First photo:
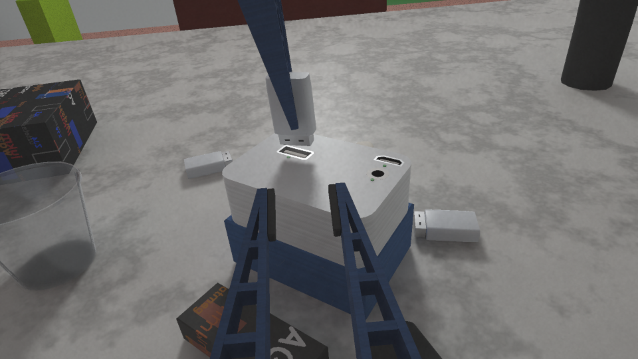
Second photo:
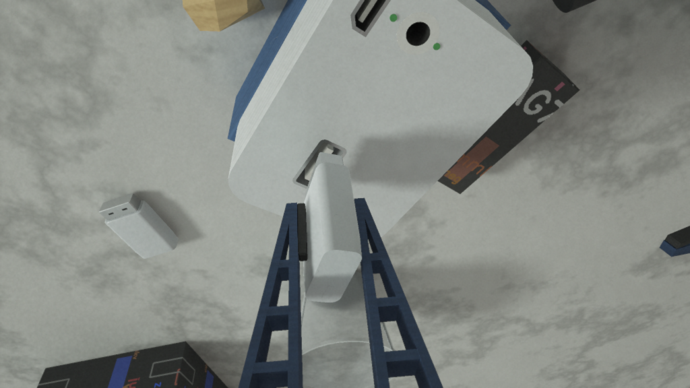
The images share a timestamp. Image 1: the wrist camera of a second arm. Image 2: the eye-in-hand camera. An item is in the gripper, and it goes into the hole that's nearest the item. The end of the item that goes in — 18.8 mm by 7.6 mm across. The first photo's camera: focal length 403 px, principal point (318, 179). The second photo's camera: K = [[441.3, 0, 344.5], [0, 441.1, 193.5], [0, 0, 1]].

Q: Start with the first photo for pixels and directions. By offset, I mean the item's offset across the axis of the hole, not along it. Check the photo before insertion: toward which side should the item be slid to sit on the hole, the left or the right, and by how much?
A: The left, 2 mm
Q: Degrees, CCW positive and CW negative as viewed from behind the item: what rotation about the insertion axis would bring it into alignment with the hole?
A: -15°
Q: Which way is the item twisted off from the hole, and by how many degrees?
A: Counterclockwise, 15°
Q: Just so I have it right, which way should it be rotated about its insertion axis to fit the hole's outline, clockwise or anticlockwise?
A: Clockwise
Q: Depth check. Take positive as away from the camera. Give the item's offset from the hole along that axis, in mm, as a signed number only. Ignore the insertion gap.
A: -1
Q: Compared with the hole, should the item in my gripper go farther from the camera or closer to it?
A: It should go farther from the camera.
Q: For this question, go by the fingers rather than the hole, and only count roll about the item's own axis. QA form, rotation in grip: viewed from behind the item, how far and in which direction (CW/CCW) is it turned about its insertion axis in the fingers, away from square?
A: 19° CW
